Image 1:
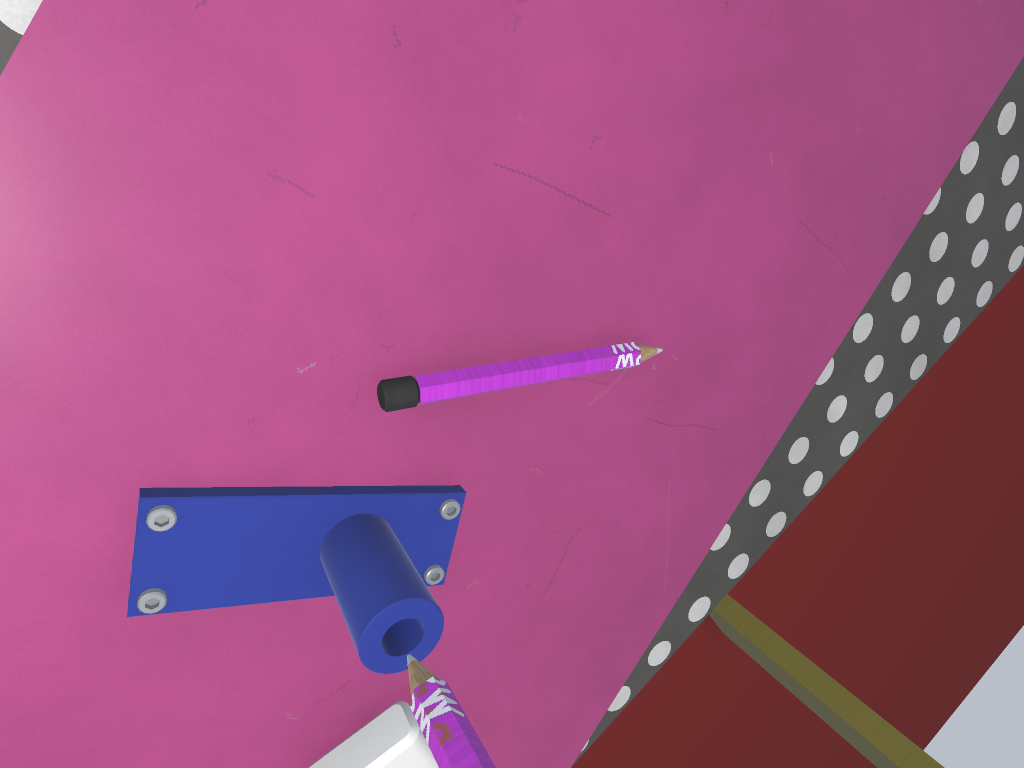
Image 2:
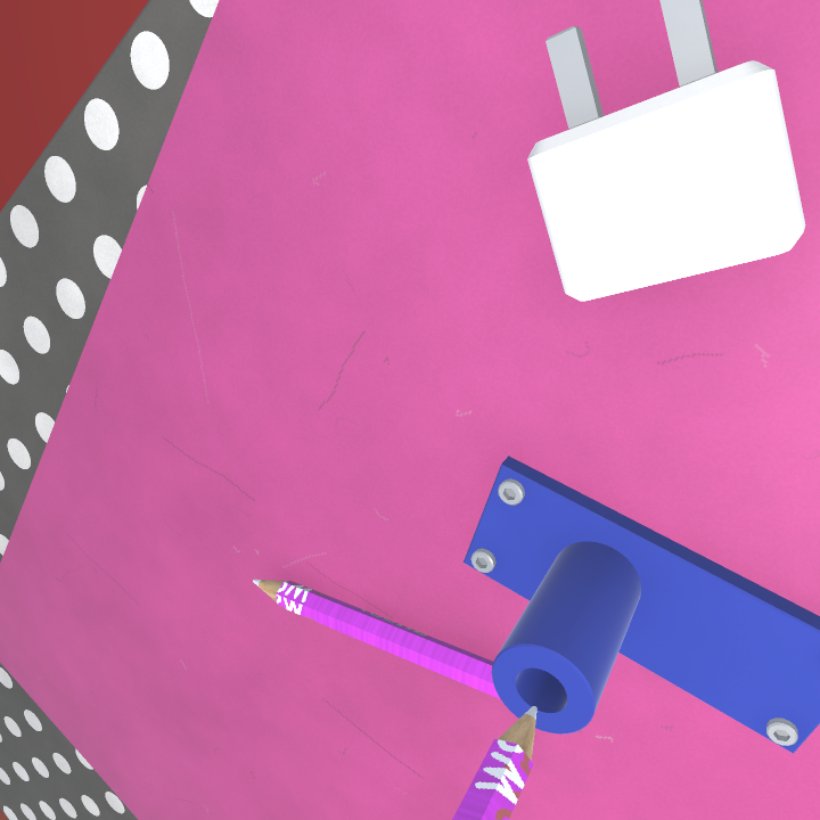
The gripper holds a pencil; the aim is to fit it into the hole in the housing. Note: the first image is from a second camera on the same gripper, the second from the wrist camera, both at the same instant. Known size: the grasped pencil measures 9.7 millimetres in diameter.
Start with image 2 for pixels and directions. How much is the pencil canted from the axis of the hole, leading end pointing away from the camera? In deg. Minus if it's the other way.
-2
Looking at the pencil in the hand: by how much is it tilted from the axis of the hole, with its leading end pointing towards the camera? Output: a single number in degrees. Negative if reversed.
2
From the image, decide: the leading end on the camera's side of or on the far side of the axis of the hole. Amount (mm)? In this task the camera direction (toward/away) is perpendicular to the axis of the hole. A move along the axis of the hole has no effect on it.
0.9 mm to the camera's side
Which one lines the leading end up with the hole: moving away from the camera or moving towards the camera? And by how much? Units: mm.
0.9 mm away
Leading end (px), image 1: (408, 655)
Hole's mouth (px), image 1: (403, 637)
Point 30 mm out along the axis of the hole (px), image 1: (449, 728)
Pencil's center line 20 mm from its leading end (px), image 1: (439, 714)
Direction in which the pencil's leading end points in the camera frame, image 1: [-0.48, -0.29, 0.83]
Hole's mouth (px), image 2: (540, 690)
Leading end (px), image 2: (534, 707)
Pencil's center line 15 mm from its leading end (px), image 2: (507, 763)
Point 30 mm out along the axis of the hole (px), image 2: (485, 801)
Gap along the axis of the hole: 5.8 mm
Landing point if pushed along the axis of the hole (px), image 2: (544, 689)
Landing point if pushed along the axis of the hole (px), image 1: (401, 640)
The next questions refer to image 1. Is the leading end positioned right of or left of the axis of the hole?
Left
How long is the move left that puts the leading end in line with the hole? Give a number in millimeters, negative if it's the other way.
-0.8
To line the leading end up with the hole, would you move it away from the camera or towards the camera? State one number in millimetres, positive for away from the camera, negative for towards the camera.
-0.6
